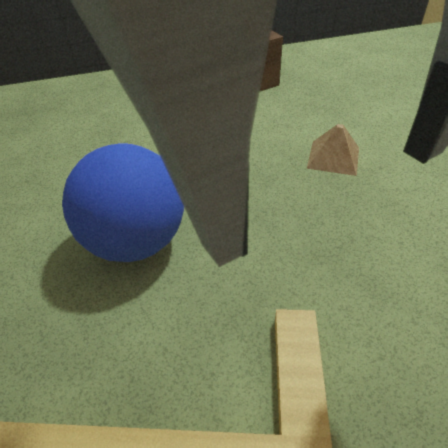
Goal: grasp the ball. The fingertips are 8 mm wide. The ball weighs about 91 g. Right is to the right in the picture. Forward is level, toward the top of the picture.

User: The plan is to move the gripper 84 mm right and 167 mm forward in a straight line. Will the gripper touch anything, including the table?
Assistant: No.
